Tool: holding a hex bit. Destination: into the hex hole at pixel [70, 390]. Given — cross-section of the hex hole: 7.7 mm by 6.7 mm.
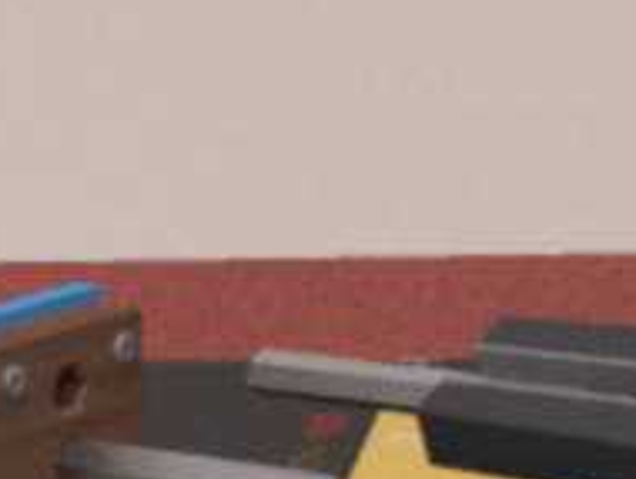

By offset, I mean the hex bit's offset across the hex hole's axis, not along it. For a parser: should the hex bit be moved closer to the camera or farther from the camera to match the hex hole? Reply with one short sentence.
It should be moved closer to the camera.

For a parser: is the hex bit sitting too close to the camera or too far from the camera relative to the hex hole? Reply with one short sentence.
It is too far from the camera.

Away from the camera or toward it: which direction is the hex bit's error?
Away from the camera.

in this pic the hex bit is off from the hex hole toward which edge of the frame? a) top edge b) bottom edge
a

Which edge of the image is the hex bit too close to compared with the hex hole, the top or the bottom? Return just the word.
top

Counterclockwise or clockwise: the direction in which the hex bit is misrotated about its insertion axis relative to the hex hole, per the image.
counterclockwise

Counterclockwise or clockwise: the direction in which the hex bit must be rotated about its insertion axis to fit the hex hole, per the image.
clockwise

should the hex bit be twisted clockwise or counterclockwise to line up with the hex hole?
clockwise
